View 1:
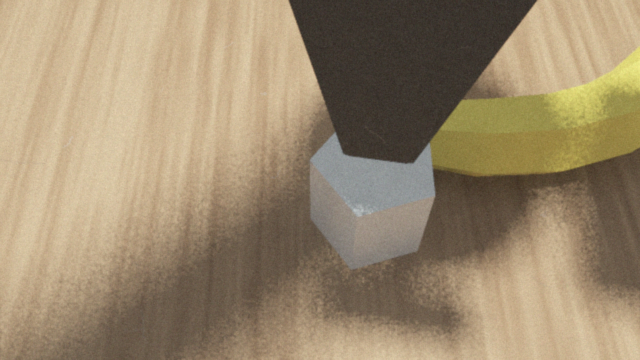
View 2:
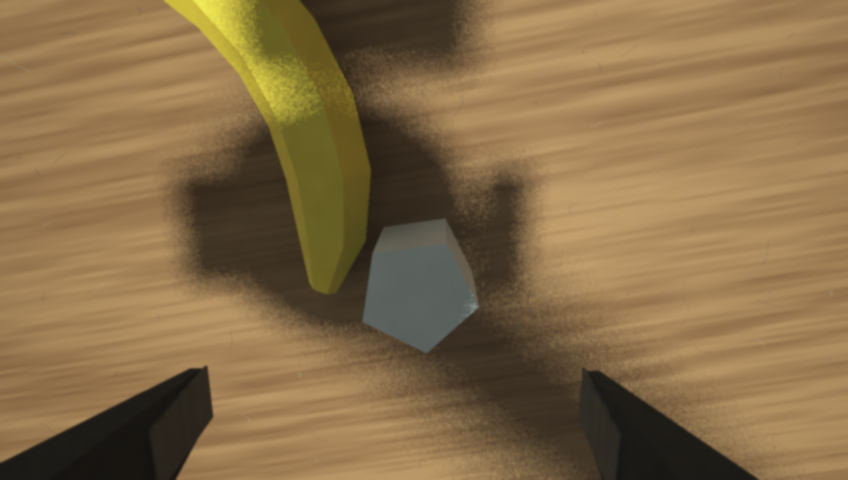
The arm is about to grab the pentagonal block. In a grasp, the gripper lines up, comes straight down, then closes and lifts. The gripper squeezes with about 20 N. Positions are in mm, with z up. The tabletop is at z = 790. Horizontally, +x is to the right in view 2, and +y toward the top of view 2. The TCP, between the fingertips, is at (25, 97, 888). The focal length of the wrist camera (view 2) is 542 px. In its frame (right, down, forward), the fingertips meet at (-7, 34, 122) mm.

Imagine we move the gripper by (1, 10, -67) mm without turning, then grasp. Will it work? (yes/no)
yes
